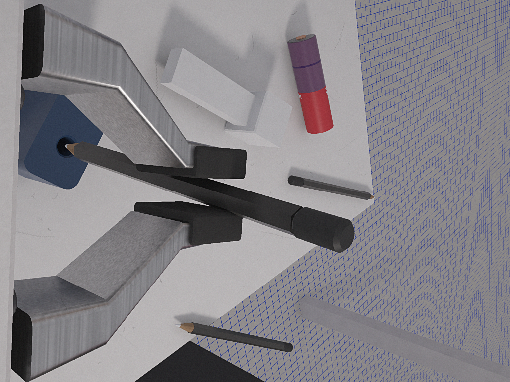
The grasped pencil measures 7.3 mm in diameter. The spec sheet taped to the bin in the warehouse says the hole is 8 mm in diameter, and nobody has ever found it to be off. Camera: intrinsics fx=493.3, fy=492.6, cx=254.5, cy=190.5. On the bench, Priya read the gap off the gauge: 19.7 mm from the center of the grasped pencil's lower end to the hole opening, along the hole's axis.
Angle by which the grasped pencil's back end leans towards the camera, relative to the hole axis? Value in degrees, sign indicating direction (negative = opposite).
-1
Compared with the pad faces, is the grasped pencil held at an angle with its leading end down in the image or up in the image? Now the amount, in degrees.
up, 7°
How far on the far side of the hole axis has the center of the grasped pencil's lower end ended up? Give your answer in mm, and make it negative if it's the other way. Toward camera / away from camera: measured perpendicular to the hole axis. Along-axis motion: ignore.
-10.1
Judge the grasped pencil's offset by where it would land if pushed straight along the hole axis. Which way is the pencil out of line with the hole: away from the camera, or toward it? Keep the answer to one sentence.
It is out of line toward the camera.
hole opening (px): (67, 146)
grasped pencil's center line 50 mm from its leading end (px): (138, 169)
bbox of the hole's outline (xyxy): [58, 137, 76, 156]
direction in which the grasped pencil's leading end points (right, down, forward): [-0.71, -0.21, 0.67]
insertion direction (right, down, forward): [-0.72, -0.13, 0.69]
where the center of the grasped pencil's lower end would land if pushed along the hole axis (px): (43, 142)
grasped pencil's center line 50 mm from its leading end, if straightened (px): (138, 156)
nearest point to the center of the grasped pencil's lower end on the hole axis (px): (89, 150)
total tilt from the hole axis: 5°
